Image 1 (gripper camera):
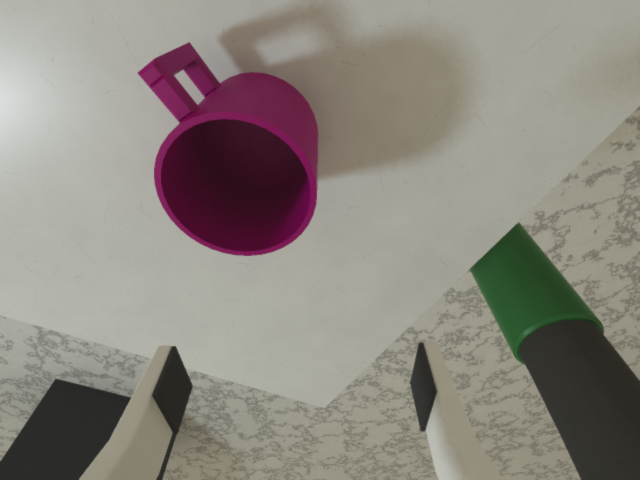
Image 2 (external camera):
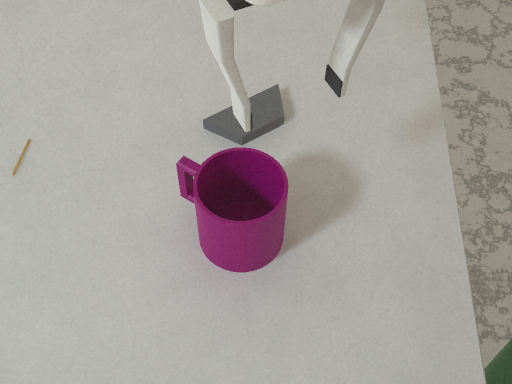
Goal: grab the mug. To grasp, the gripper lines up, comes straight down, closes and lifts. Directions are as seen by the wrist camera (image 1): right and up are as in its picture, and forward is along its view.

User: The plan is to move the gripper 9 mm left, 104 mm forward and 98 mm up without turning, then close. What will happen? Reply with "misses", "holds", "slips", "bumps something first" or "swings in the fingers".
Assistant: holds
